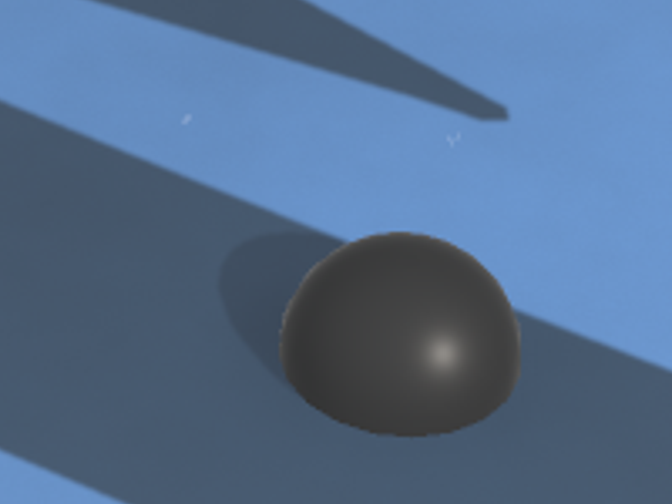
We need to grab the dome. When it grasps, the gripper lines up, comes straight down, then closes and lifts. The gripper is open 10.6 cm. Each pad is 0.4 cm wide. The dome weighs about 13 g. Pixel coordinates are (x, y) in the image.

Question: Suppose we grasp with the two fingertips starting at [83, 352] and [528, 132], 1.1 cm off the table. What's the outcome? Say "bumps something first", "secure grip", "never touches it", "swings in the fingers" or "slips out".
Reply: never touches it
